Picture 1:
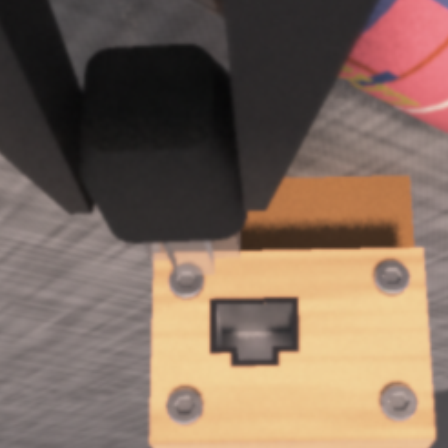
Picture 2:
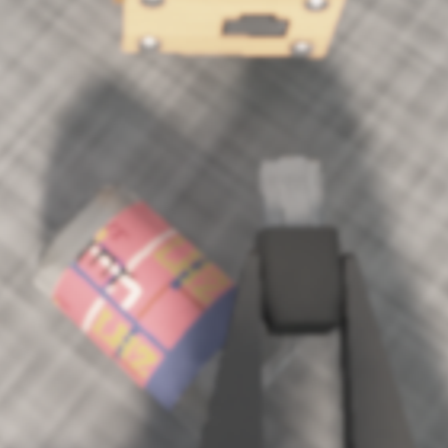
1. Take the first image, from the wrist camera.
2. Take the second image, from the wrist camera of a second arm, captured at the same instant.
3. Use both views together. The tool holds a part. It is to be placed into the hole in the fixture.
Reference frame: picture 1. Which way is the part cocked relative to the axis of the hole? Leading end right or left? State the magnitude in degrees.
right, 2.8°
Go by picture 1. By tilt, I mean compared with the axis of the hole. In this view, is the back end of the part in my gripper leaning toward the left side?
Yes
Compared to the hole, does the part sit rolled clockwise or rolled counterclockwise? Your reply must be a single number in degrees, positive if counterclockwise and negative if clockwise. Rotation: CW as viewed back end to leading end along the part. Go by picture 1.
0.0
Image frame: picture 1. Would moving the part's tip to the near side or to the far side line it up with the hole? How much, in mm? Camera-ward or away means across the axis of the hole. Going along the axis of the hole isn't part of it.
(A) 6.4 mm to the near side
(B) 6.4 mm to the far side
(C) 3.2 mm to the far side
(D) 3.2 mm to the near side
D
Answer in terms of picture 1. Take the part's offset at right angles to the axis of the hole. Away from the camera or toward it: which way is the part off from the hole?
away
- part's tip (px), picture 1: (196,236)
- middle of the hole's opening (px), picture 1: (254,325)
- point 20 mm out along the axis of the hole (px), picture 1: (249,280)
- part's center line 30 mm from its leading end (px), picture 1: (155,118)
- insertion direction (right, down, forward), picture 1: [0.01, 0.29, 0.96]
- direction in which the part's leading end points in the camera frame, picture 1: [0.06, 0.28, 0.96]
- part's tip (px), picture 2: (288,166)
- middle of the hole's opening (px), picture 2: (255,27)
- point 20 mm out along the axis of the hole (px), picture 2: (256,113)
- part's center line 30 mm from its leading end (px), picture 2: (300,309)
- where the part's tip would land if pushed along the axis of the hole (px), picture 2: (284,33)
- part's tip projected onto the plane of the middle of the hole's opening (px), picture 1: (213,312)
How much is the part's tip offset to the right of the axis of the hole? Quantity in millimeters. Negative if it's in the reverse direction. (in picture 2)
6.2
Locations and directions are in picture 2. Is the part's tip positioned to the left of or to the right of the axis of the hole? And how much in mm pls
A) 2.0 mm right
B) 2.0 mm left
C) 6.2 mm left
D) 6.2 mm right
D
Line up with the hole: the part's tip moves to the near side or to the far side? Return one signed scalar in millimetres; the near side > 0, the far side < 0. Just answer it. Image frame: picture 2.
3.0
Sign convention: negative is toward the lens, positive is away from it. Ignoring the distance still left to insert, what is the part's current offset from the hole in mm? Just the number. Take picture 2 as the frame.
3.0
